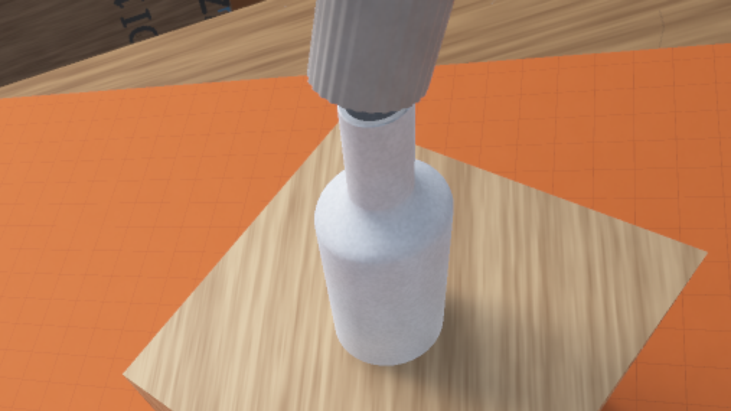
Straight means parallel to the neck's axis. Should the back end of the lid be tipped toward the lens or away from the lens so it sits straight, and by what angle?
Toward the lens, 10°

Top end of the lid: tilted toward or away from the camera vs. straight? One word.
away

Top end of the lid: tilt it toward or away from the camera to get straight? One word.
toward

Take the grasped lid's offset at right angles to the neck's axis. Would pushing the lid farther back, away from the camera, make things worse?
No

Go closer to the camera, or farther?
Farther.

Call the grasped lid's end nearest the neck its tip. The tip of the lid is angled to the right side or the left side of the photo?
It is angled to the left side.

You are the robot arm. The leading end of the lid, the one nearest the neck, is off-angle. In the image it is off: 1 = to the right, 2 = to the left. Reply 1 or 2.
2

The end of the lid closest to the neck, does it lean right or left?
It leans left.

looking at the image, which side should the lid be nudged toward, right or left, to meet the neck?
right

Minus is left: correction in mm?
1 mm

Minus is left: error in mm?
-1 mm
